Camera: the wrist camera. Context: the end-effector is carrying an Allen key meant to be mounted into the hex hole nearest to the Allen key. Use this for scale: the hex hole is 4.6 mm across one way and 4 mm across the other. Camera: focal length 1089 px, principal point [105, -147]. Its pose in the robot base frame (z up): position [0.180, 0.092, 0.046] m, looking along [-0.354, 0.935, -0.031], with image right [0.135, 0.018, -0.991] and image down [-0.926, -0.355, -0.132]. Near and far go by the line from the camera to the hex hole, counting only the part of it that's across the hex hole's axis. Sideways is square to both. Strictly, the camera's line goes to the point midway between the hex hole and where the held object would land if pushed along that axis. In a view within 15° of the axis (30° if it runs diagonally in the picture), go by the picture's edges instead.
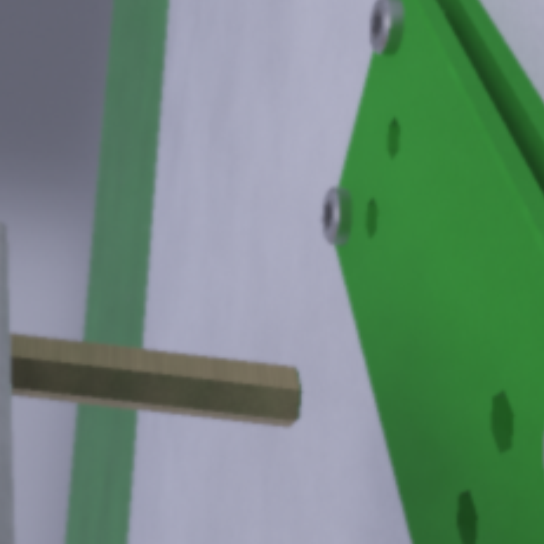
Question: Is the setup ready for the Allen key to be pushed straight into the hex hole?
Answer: Yes. It's lined up and straight, so push it straight in.
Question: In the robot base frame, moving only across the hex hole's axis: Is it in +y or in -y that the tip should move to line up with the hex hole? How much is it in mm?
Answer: 0.0 mm
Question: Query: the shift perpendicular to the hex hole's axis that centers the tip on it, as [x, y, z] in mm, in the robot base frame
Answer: [0.0, 0.0, 0.0]
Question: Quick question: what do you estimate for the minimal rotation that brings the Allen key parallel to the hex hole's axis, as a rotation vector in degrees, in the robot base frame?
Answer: [0, 0, 0]
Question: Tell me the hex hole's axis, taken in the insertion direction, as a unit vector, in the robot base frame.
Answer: [0.00, 0.00, -1.00]
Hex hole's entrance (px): [502, 421]
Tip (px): [296, 397]
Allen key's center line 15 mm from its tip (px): [100, 374]
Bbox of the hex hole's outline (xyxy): [490, 390, 513, 453]
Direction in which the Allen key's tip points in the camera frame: [0.99, 0.13, 0.03]
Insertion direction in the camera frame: [0.99, 0.13, 0.03]
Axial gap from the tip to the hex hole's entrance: 16.0 mm
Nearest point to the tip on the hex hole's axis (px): [296, 397]
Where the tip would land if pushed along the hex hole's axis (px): [501, 421]
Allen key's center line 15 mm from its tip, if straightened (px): [100, 374]
